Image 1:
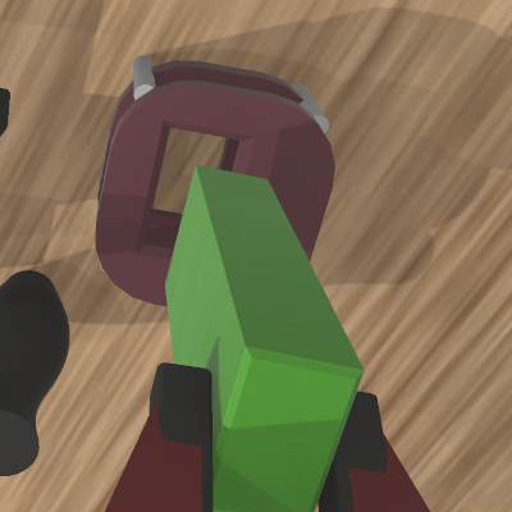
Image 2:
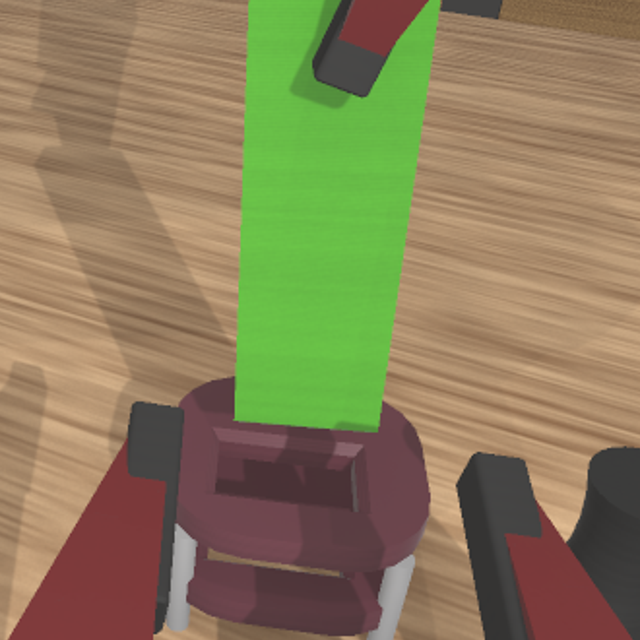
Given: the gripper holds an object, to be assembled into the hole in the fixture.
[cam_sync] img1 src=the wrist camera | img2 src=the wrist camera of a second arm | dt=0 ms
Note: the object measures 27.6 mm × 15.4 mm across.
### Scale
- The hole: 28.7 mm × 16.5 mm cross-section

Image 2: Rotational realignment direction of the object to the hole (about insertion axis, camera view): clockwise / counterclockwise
counterclockwise
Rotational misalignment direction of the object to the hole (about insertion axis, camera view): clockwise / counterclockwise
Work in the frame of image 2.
clockwise
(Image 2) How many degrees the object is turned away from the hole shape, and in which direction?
2° clockwise
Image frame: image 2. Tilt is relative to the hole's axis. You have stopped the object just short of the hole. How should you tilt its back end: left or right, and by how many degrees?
Right, 4°
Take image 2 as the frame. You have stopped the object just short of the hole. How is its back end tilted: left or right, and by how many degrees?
Left, 4°
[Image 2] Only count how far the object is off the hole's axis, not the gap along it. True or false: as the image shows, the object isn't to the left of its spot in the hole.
True
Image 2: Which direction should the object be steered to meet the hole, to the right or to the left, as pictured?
It should be steered to the left.
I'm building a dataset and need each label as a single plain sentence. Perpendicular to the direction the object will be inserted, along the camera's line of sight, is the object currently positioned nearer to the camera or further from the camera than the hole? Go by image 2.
It is positioned further from the camera.
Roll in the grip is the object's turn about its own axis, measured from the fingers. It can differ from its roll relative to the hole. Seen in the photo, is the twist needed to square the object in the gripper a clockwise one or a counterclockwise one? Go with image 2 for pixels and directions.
It's a counterclockwise twist.
